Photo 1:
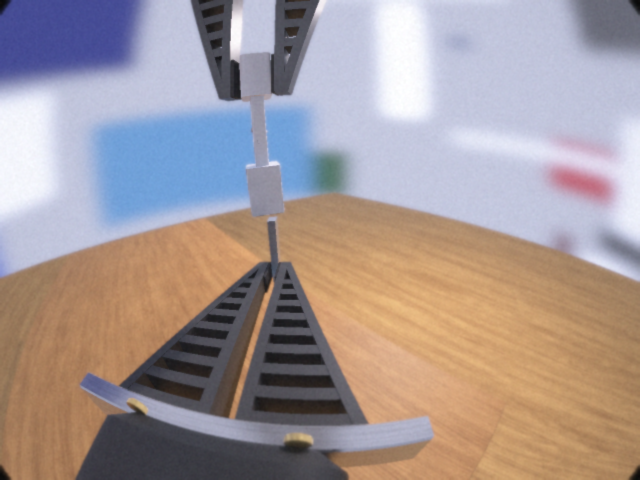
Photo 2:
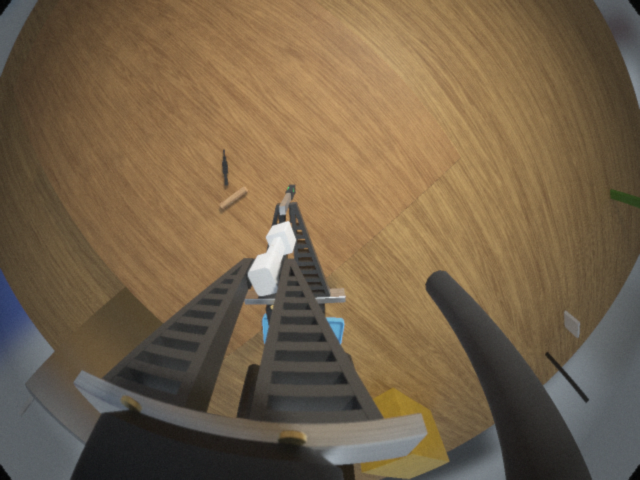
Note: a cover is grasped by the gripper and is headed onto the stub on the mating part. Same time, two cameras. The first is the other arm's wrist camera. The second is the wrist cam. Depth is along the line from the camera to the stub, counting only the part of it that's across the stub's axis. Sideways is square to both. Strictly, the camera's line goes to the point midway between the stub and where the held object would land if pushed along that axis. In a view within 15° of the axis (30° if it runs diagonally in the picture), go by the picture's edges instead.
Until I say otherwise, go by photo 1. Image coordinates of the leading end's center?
[267, 209]
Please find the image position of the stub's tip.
[272, 218]
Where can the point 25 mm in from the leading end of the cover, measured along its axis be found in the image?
[260, 142]
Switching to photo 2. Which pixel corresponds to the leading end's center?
[284, 233]
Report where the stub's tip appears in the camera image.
[282, 210]
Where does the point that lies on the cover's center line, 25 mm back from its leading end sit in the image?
[276, 250]
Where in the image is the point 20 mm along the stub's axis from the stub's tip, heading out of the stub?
[277, 220]
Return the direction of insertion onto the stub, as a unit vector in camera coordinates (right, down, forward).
[-0.02, -0.39, 0.92]
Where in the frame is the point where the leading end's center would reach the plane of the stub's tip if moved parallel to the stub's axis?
[285, 228]
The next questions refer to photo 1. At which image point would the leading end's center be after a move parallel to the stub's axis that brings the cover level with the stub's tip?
[269, 230]
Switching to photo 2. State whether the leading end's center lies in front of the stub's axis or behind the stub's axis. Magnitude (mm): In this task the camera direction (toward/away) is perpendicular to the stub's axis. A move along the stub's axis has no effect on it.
11.1 mm behind
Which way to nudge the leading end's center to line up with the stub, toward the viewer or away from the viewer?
toward
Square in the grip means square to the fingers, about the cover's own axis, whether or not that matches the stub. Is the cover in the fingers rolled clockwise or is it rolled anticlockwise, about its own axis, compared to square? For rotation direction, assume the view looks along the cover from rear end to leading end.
anticlockwise
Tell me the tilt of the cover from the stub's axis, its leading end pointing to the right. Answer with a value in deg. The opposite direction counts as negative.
2
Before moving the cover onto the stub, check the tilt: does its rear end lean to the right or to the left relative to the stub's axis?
left
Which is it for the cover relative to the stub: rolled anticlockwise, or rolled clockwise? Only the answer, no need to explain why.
anticlockwise
